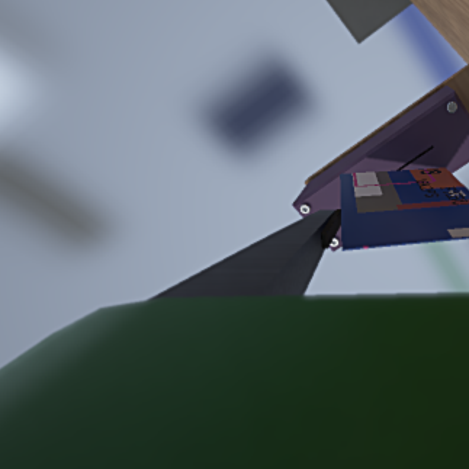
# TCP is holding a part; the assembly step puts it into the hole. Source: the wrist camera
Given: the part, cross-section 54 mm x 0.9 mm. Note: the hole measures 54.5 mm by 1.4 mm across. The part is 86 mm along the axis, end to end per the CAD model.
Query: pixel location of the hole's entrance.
[390, 175]
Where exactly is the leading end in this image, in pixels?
[394, 171]
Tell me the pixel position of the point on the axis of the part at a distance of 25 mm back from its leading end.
[401, 185]
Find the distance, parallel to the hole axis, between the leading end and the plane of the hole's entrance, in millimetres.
Hard to tell at this size: roughly 0 to 9 mm. A closer look would help.
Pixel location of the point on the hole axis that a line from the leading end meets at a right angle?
[389, 178]
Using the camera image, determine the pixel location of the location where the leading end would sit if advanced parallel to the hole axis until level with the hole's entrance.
[394, 169]
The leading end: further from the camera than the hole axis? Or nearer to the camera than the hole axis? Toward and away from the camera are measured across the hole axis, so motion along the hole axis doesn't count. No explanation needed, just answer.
nearer
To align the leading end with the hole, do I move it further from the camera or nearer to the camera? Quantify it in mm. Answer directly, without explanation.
further, 3.8 mm
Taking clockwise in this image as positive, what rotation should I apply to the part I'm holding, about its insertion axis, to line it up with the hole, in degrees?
-34°
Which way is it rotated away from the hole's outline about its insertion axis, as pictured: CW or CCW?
CW
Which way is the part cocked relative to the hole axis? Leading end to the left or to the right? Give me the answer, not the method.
left
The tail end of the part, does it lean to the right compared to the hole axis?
yes
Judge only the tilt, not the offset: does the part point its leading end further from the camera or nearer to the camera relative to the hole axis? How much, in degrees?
further, 2 deg
